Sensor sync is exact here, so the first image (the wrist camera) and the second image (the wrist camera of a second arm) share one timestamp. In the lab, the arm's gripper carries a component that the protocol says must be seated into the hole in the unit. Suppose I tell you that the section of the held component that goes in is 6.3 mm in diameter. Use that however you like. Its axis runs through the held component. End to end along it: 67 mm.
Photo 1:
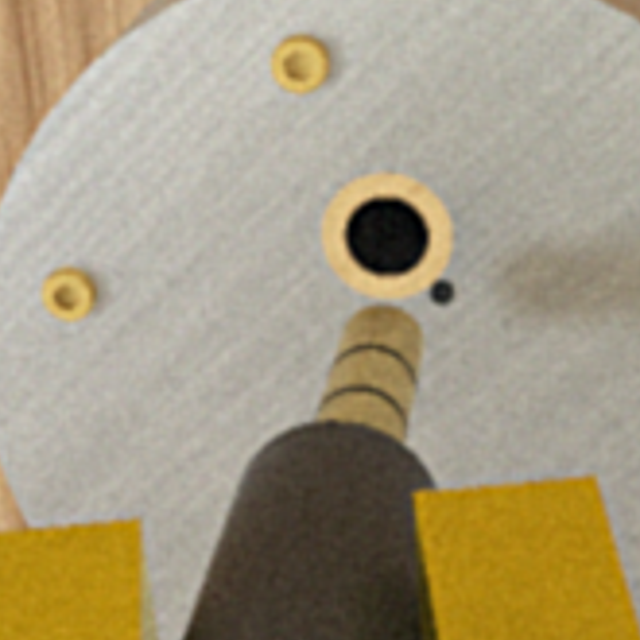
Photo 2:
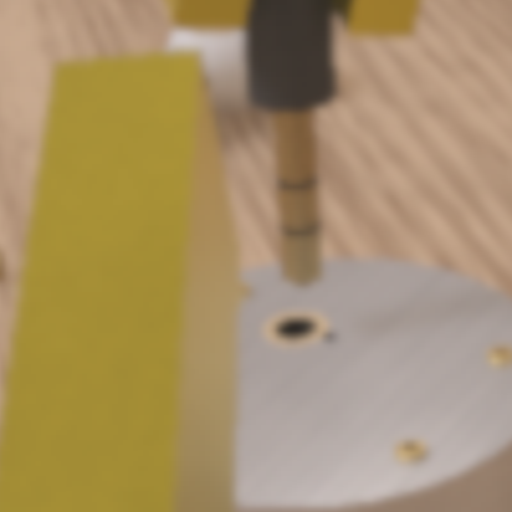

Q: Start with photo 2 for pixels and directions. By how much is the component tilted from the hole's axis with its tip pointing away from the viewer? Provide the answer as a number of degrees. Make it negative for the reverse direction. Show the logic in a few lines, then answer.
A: If it were straight, the component would be seen about 61° from end-on
It's seen about 62° from end-on
Its tail end leans 62 - 61 = 1° away from the viewer, so its tip points toward the viewer
So: -1

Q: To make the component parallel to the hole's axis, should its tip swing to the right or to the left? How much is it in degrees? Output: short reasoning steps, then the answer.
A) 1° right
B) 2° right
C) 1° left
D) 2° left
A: Tip at (303, 279)
30 mm back along its center line: (292, 95)
If it were straight, that would be at (286, 97)
The difference has a component of 6.2 px to the right
At about 6.95 px/mm, that's 6.2 / 6.95 = 0.9 mm
Its tail end leans asin(0.9 / 30) = 2° that way, so its tip points to the left
So: B

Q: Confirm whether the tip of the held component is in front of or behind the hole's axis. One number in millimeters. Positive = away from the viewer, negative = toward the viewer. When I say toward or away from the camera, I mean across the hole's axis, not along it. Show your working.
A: Photo 2: tip at (303, 279), hole at (296, 328)
Photo 1: tip at (383, 339), hole at (387, 236)
Let g be the gap along the axis, d the offset away from photo 2's camera, and s the offset to the right in photo 2
s ≈ 1.8 mm
In photo 2 it looks 7.2 mm out along the axis: 0.86 g + 0.5 d = 7.2
In photo 1 it looks 7.2 mm out along the axis: 0.35 g - 0.92 d - 0.16 s = 7.2
Solving: g = 10.7 mm, d = -4.1 mm
So: -4.1
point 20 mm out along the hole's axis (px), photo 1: (351, 332)
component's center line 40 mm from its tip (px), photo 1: (318, 591)
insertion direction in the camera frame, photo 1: [0.18, -0.46, 0.87]
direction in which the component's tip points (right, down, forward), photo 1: [0.15, -0.45, 0.88]
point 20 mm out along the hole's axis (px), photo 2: (284, 214)
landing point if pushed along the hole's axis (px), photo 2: (309, 340)
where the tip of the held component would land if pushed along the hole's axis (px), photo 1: (401, 288)

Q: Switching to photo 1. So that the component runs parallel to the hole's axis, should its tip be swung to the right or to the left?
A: right

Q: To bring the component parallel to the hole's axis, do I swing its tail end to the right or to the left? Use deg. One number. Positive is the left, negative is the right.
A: 2
